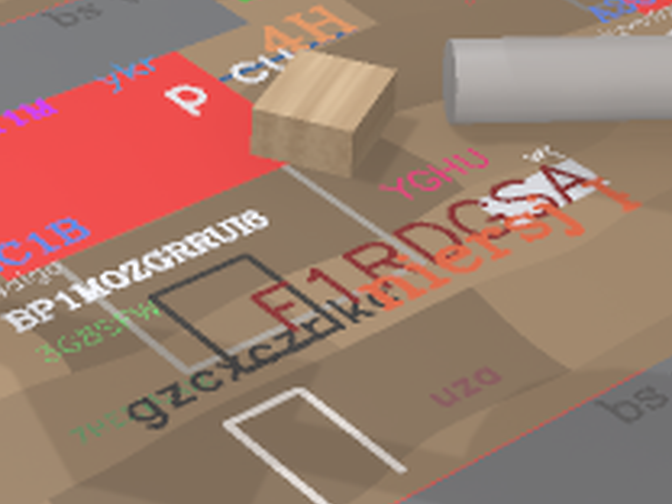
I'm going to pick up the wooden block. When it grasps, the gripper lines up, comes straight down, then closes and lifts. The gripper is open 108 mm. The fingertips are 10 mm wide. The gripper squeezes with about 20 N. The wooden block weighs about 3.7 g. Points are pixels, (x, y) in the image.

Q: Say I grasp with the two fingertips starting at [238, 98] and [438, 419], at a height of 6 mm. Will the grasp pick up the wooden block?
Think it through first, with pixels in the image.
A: Way in: clear.
The fingers overlap it by 5 mm from their tips.
They only catch its edge, so the first finger pushes it aside.
Answer: No.
